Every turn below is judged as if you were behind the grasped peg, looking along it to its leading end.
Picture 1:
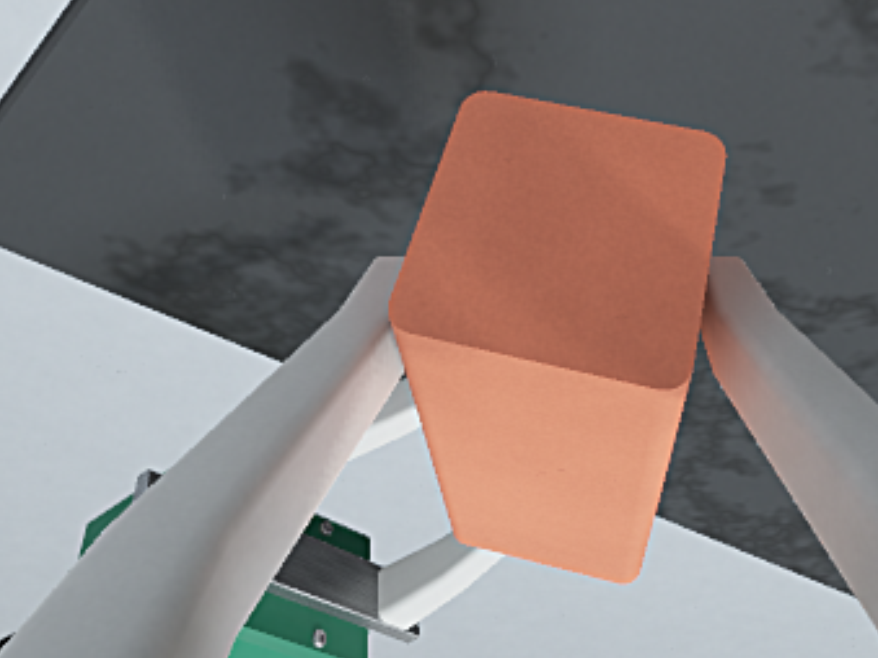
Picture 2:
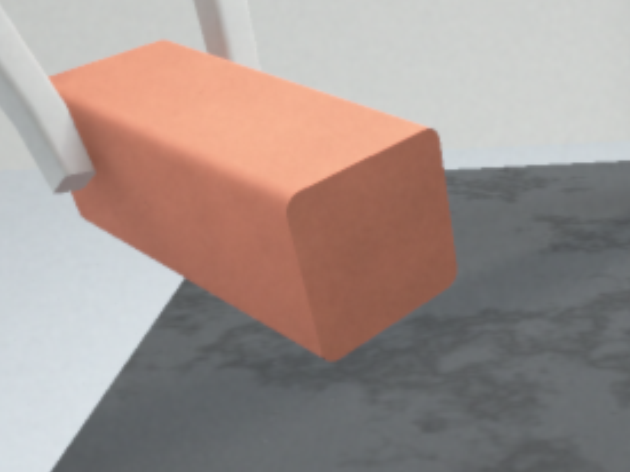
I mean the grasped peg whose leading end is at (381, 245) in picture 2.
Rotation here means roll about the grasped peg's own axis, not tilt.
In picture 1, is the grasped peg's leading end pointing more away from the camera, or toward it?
Away

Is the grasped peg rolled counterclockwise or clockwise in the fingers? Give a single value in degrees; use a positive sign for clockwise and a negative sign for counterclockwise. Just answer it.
13

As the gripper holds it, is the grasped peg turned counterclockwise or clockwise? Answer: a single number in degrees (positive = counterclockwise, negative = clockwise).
-13
